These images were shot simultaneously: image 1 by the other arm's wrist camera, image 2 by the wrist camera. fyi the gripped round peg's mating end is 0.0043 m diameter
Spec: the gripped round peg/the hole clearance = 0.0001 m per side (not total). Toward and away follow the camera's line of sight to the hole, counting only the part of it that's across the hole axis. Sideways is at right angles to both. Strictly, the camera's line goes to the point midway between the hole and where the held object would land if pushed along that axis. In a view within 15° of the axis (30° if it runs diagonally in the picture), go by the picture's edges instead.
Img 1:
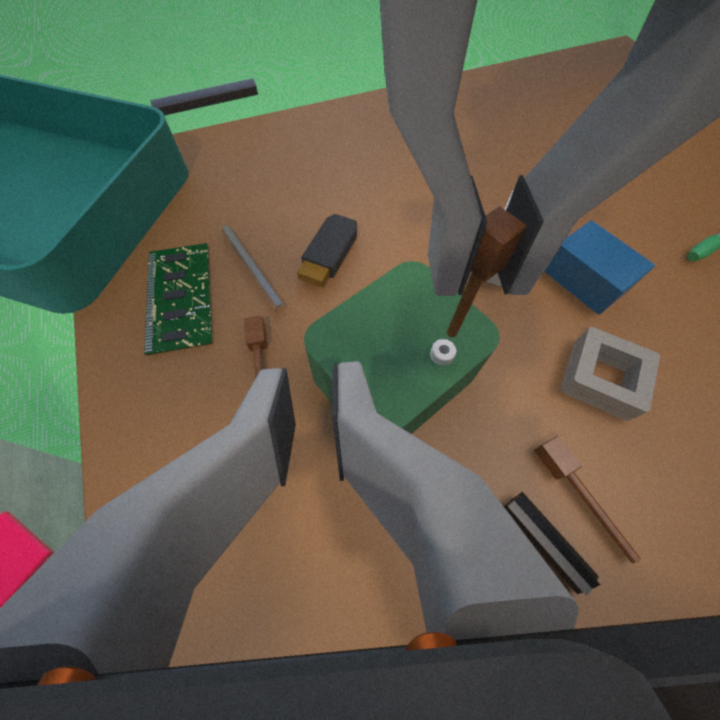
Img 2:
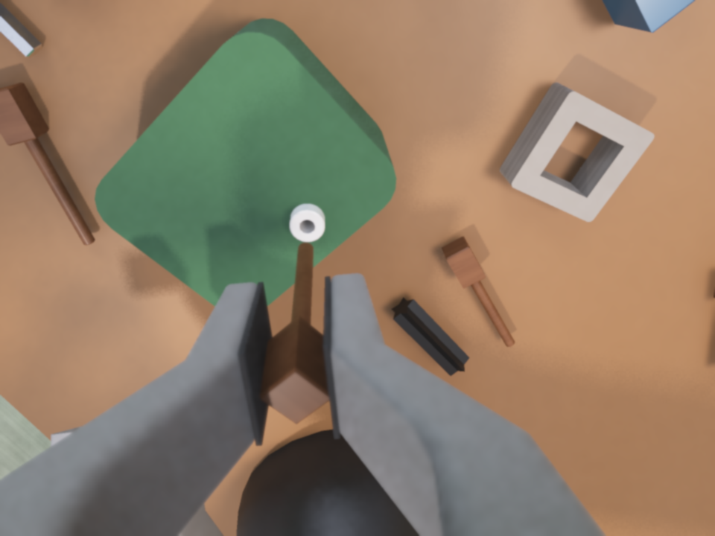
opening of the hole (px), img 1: [444, 349]
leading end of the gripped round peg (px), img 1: [451, 333]
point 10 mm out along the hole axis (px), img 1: [449, 337]
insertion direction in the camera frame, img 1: [0.00, 0.45, 0.89]
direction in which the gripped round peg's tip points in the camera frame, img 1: [0.00, 0.45, 0.89]
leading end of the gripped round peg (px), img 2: [305, 248]
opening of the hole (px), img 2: [307, 227]
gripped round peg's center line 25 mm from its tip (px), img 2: [302, 300]
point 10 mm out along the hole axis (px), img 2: [306, 242]
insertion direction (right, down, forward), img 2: [-0.05, -0.51, 0.86]
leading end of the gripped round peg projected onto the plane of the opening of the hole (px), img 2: [307, 227]
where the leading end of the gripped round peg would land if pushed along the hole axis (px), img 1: [444, 349]
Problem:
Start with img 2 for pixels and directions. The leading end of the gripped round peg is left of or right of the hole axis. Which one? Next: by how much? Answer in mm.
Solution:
0.0 mm
